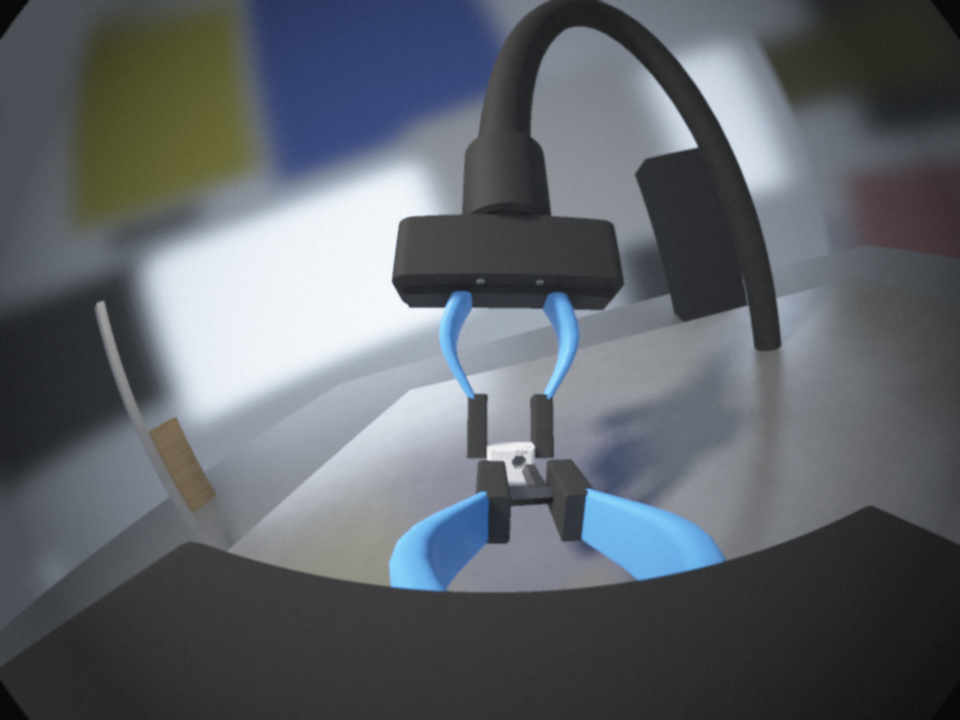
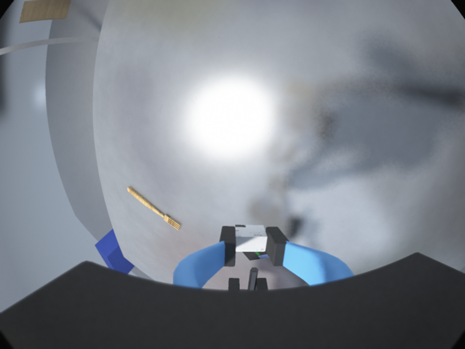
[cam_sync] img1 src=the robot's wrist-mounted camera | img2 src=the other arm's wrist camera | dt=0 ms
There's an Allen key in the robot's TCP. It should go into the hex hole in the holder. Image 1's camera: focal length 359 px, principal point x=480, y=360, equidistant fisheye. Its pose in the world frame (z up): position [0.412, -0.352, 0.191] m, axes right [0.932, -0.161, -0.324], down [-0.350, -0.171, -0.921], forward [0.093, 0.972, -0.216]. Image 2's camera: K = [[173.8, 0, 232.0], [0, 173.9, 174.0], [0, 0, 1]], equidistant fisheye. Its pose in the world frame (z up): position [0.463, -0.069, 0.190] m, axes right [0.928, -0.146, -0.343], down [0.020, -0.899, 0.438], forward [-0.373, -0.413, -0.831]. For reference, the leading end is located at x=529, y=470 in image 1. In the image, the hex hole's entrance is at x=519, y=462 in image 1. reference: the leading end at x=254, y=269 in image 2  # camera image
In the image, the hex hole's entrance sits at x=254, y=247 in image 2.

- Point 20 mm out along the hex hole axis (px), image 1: x=522, y=471
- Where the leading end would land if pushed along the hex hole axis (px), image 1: x=524, y=459
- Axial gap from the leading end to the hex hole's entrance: 25 mm
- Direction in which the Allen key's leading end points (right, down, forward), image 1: [0.02, 0.06, 1.00]
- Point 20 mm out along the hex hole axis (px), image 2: x=251, y=264
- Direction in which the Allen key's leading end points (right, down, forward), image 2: [0.03, -0.98, -0.20]
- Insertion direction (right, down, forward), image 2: [0.04, -0.98, -0.20]
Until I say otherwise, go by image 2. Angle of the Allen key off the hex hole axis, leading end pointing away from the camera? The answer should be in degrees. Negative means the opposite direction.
0
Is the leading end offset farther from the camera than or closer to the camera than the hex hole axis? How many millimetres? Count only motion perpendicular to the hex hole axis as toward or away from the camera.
1 mm closer
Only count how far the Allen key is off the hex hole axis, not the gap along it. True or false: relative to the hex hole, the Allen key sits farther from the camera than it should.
False
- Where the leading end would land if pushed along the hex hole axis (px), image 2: x=257, y=248
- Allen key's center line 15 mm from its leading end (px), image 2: x=252, y=280
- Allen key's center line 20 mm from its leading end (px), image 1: x=535, y=482
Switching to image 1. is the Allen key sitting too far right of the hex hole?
yes
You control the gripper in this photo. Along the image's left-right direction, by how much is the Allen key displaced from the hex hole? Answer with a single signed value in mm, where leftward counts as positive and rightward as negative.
-3 mm
